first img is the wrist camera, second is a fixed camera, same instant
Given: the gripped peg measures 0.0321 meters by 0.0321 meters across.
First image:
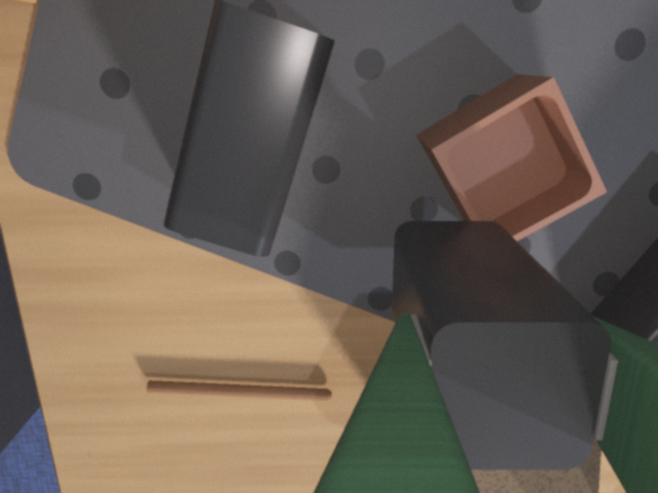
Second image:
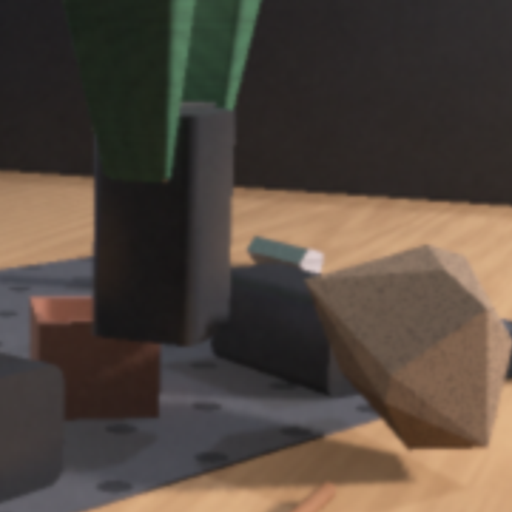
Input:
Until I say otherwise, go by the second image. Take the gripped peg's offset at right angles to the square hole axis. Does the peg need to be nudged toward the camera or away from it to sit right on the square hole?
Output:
Away from it

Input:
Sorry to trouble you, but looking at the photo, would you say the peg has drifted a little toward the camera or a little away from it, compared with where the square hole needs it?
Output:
toward

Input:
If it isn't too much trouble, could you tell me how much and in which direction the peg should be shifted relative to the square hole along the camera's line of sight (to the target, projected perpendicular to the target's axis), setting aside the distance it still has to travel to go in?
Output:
29.1 mm away from the camera

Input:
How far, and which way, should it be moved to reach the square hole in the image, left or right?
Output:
20.2 mm left

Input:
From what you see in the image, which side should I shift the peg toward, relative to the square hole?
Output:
The left
